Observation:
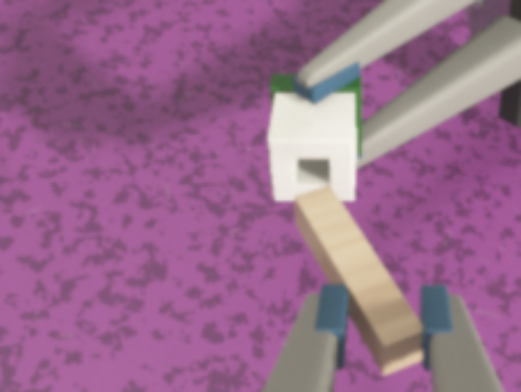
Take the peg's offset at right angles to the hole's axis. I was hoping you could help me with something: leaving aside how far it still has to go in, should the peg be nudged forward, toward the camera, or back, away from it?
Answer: back
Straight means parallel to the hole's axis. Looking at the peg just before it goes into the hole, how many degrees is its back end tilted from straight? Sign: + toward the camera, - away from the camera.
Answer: +5.4°
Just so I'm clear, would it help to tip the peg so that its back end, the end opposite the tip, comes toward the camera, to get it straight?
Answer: No
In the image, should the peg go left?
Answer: Yes
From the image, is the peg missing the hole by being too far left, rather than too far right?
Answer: No
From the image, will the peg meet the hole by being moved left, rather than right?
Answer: Yes
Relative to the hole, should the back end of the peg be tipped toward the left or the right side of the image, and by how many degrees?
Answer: Toward the left side, 26.3 degrees
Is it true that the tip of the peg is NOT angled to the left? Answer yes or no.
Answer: no
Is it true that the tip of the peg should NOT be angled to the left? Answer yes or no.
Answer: yes
